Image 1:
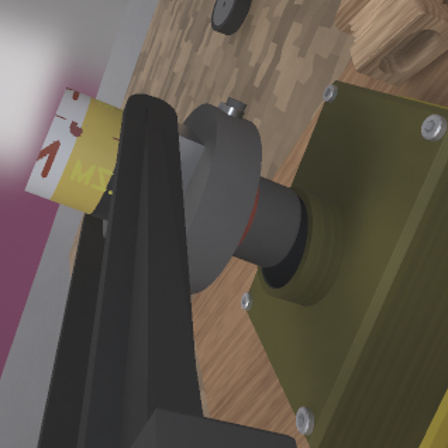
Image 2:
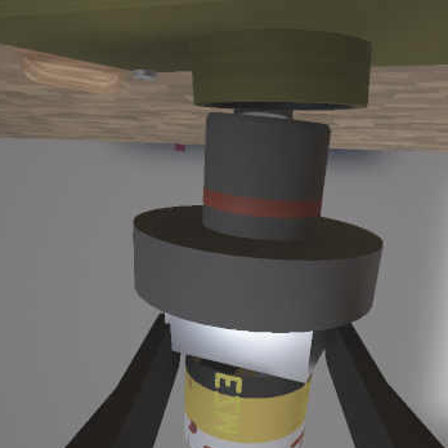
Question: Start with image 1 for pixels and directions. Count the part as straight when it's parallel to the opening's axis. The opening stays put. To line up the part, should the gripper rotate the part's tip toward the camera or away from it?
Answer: Rotate the tip 3° toward the camera.
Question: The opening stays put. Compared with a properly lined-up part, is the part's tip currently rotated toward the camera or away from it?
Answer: The tip is rotated 3° away from the camera.
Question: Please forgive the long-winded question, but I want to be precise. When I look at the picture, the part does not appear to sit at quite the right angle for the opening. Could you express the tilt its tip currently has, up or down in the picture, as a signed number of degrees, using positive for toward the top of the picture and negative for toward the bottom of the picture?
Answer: -4°
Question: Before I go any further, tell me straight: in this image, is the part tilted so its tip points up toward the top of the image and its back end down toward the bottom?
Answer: No
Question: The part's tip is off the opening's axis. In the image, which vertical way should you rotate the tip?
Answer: Up
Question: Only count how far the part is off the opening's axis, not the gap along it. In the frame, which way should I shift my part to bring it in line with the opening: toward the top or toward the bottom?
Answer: bottom
